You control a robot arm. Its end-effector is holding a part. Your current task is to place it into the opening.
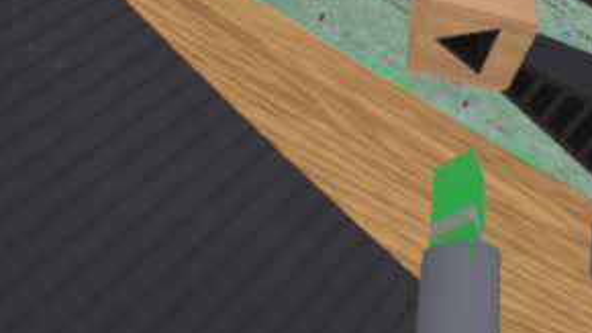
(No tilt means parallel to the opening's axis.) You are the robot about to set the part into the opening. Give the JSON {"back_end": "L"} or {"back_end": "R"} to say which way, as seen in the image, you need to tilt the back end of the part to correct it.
{"back_end": "R"}
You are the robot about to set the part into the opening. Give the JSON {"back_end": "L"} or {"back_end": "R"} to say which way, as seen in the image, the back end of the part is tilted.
{"back_end": "L"}
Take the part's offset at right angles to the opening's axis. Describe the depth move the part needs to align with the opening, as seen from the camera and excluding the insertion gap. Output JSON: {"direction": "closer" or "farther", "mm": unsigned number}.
{"direction": "closer", "mm": 3}
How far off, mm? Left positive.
1 mm
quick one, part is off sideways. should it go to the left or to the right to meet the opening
to the right
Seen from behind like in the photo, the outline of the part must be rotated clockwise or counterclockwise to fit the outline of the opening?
clockwise
